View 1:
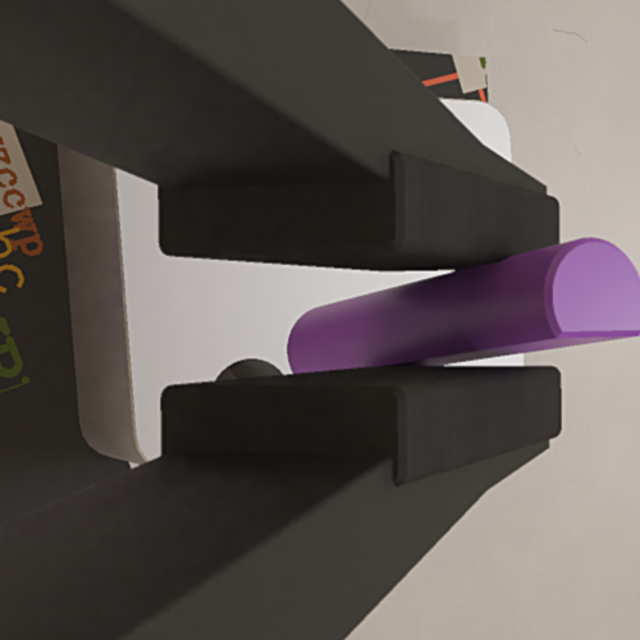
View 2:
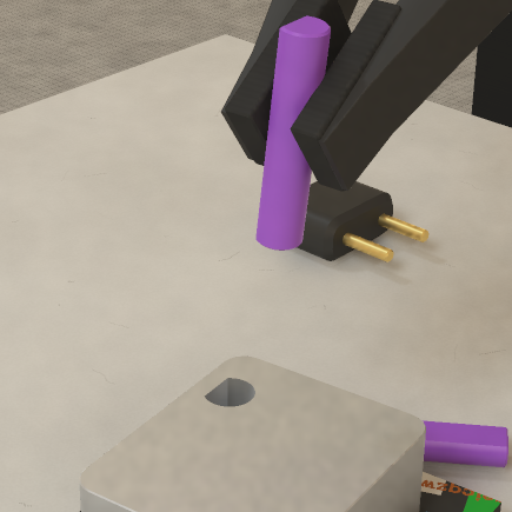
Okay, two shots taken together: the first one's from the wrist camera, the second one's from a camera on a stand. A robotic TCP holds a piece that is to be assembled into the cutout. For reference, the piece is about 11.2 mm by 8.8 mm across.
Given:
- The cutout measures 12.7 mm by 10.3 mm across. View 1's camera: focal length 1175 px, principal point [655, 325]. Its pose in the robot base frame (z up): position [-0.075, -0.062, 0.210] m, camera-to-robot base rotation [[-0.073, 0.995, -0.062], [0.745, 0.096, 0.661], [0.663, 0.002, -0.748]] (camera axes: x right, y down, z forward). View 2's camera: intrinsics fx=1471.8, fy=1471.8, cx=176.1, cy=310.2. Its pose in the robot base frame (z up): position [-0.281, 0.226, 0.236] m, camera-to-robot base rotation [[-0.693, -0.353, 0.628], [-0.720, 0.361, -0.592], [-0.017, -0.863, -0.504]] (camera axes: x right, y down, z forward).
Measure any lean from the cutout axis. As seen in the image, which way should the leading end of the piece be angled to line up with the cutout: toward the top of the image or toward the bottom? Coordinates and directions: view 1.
top
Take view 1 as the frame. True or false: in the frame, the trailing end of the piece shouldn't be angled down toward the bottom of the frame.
False
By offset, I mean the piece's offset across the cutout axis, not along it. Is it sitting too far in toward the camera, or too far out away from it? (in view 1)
Too far in toward the camera
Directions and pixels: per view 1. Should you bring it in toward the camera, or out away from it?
Out away from it
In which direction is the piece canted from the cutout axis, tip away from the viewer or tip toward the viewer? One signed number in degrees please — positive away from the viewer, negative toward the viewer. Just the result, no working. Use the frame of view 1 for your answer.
+1
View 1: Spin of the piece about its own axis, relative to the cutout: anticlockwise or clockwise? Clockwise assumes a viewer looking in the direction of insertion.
Clockwise
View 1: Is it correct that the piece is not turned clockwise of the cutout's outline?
No
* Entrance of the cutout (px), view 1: [251, 400]
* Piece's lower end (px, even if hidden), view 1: [329, 351]
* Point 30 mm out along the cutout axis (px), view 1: [343, 411]
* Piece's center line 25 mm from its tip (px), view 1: [436, 331]
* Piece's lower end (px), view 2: [278, 239]
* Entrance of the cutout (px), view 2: [229, 392]
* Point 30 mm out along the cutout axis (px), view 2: [229, 285]
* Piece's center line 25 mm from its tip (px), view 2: [290, 142]
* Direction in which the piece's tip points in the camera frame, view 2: [-0.07, 0.83, 0.55]
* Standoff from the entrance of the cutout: 42 mm
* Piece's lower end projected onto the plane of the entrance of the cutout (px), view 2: [275, 390]
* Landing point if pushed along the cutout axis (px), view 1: [199, 346]
